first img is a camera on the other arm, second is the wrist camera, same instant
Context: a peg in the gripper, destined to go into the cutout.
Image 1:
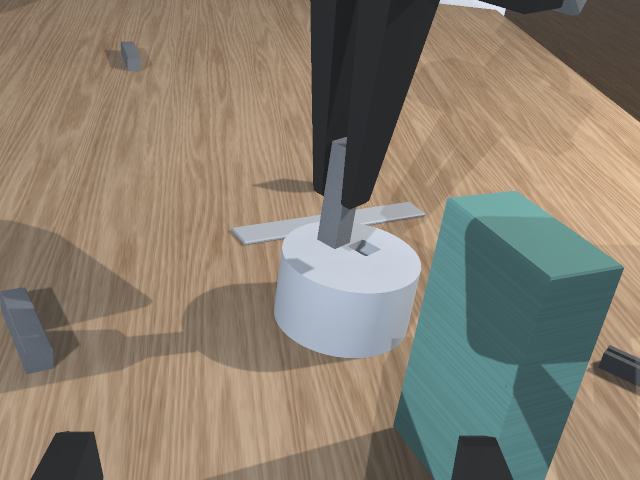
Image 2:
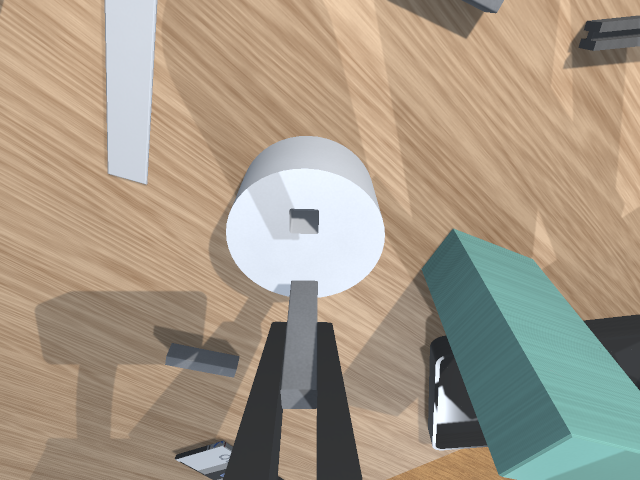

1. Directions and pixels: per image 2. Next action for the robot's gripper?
Move the peg 1.5 mm left and 23.2 mm closer to the camera. Then guide it straight in.

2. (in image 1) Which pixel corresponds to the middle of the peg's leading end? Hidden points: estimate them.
(333, 240)

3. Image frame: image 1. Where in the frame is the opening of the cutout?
(364, 247)

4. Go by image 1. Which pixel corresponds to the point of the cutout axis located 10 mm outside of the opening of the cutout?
(368, 227)

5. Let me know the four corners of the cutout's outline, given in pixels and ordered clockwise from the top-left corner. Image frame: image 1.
(347, 246), (362, 239), (381, 249), (365, 256)

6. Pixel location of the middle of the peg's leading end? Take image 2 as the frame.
(304, 290)

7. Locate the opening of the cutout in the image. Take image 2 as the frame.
(304, 221)

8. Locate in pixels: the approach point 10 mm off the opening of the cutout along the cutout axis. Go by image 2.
(303, 237)

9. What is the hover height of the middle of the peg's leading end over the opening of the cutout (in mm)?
11.2

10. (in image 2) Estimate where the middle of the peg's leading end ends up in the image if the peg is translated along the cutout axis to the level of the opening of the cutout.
(305, 270)

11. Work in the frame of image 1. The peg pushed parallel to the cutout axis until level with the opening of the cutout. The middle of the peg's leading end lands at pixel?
(329, 264)

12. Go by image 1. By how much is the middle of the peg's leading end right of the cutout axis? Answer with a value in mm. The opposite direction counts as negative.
-13.1

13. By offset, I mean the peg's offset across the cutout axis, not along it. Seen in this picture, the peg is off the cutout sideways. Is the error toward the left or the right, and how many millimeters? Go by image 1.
Toward the left, 13.1 mm
